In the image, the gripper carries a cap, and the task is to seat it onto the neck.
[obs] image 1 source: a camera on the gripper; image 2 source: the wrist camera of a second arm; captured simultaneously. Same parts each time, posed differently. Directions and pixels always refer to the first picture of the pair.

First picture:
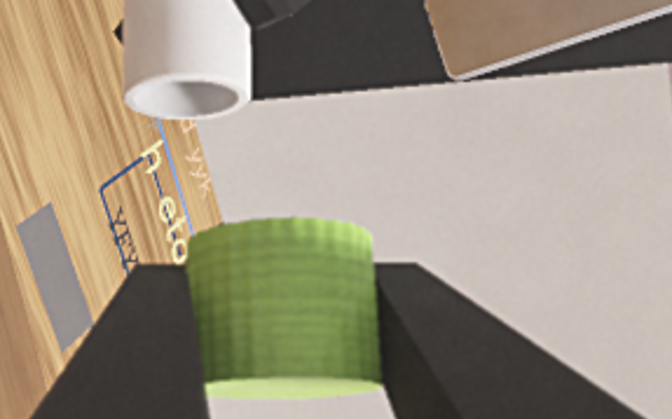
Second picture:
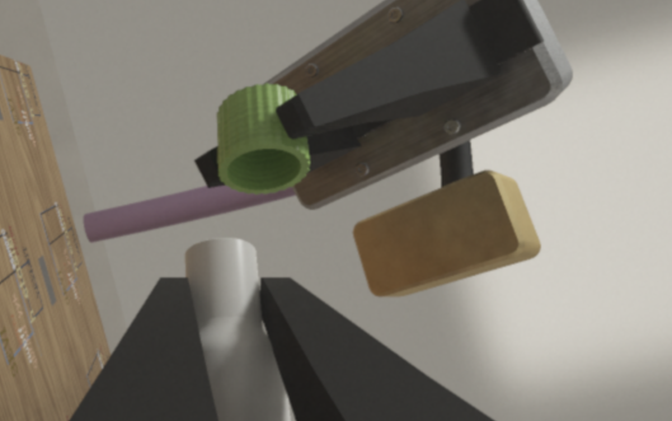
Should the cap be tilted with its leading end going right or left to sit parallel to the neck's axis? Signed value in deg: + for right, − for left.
1
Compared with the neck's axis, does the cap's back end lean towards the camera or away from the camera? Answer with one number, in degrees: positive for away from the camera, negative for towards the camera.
-2
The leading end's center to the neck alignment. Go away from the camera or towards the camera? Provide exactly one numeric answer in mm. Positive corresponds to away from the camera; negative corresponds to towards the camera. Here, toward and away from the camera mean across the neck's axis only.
5.3
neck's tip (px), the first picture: (186, 99)
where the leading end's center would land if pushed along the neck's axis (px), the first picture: (273, 82)
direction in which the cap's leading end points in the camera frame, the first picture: [-0.01, -0.96, 0.27]

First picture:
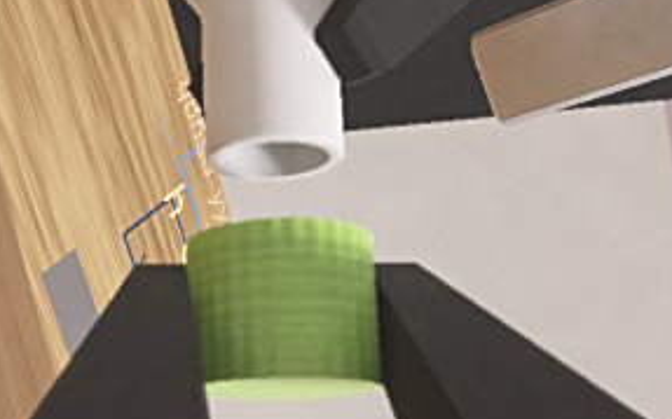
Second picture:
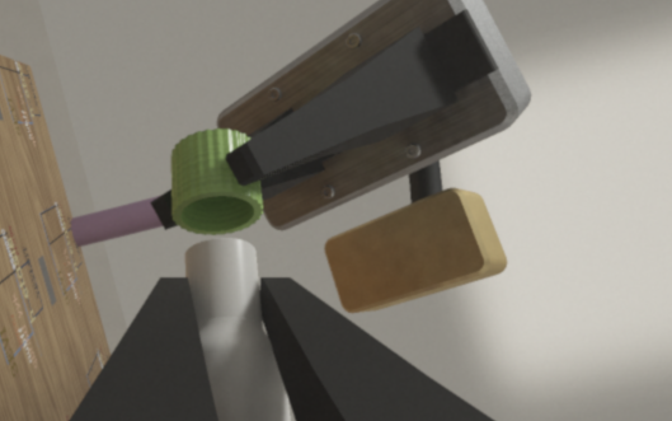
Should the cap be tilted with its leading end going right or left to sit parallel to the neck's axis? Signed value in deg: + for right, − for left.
0
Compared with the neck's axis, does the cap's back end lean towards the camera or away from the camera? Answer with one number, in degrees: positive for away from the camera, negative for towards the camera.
0
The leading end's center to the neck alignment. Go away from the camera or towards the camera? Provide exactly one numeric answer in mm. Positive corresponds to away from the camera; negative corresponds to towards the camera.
0.0
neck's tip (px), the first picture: (274, 160)
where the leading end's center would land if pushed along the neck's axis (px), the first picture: (274, 160)
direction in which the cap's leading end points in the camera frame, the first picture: [-0.01, -0.96, 0.27]

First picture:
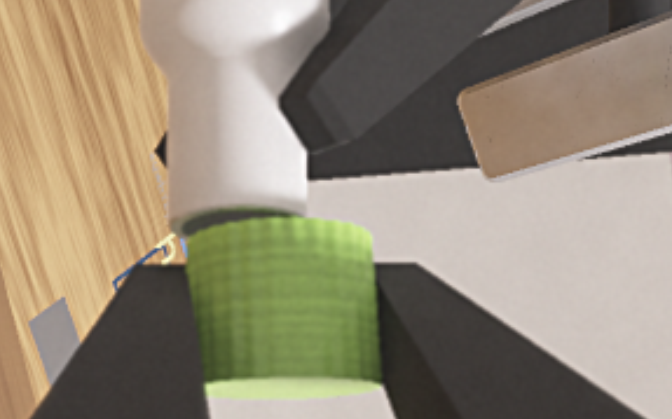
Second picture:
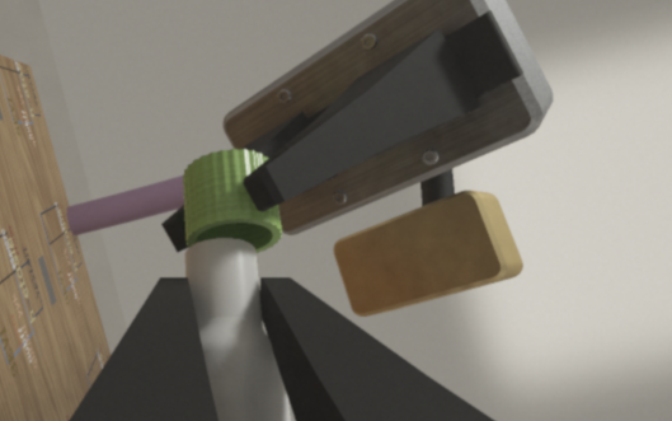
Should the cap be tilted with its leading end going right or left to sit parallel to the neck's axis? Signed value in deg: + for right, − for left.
1
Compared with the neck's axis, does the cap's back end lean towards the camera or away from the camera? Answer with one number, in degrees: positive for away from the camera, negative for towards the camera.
2
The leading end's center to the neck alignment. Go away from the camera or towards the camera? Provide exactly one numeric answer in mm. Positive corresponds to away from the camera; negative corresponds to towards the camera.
-0.8
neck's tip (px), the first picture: (237, 228)
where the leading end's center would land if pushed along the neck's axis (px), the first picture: (277, 229)
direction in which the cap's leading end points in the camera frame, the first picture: [-0.01, -0.96, 0.27]
